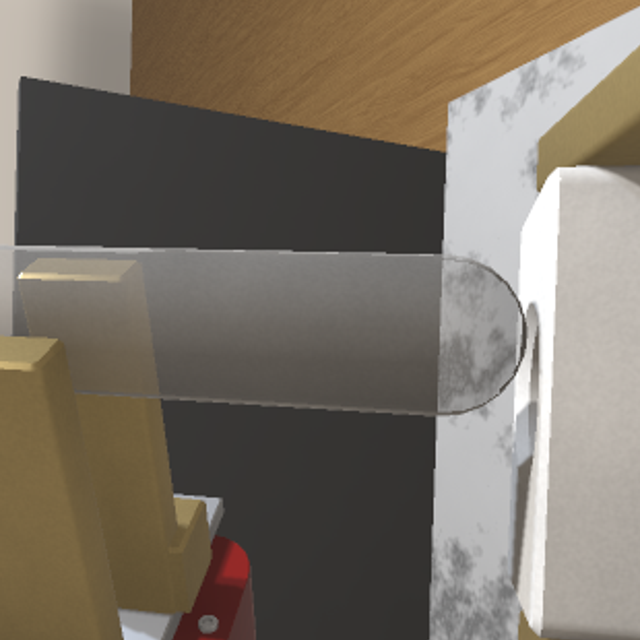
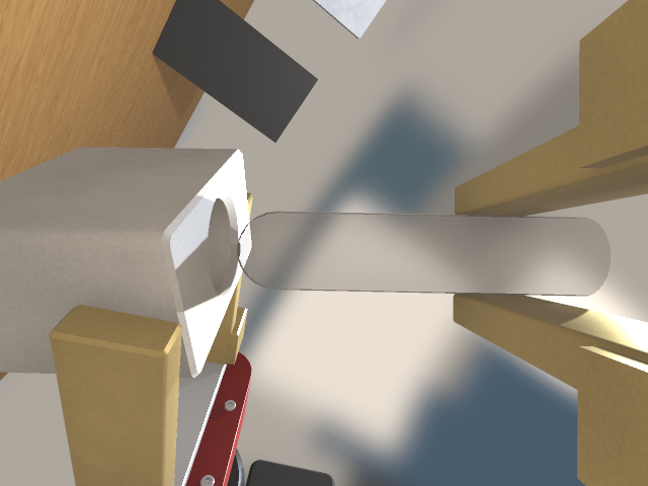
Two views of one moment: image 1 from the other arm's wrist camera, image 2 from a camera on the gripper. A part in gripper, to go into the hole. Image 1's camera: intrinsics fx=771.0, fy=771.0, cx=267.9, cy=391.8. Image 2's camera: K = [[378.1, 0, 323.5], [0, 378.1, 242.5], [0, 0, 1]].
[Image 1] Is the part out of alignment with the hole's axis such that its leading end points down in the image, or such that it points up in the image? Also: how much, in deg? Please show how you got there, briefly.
Leading end at [524, 339]
50 mm back along its center line: [218, 326]
If it were straight, that would be at [219, 332]
The difference has a component of 5.7 px up in the image
At about 5.86 px/mm, that's 5.7 / 5.86 = 1.0 mm
Its back end leans asin(1.0 / 50) = 1° that way, so its leading end points down in the image
=> 1° down
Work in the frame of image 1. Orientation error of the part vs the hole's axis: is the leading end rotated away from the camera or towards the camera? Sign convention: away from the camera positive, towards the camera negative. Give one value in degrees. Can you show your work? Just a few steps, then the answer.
Leading end at [524, 339]
50 mm back along its center line: [218, 326]
If it were straight, that would be at [219, 332]
The difference has a component of 0.8 px towards the camera
At about 1.64 px/mm, that's 0.8 / 1.64 = 0.5 mm
Its back end leans asin(0.5 / 50) = 1° that way, so its leading end points away from the camera
=> +1
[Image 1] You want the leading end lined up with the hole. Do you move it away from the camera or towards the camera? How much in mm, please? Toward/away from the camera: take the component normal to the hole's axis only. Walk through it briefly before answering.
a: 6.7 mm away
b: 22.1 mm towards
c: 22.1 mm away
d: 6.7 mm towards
Image 1: leading end at [524, 339], hole at [526, 396]
Image 2: leading end at [238, 249], hole at [225, 243]
Let g be the gap along the axis, d the offset away from image 1's camera, and s the offset downward in image 1
s ≈ -9.1 mm
In image 1 it looks 0.6 mm out along the axis: 0.99 g + 0.11 d = 0.6
In image 2 it looks 1.9 mm across the axis (down is positive): -0.89 d + 0.45 s = 1.9
Solving: g = 1.4 mm, d = -6.7 mm
=> a
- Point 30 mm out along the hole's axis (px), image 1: [346, 389]
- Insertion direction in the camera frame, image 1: [0.98, 0.04, -0.21]
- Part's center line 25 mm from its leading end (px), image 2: [314, 251]
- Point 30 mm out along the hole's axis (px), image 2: [325, 245]
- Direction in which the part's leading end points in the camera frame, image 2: [-1.00, -0.02, 0.01]
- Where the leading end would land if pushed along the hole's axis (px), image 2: [234, 249]
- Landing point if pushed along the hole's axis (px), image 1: [533, 339]
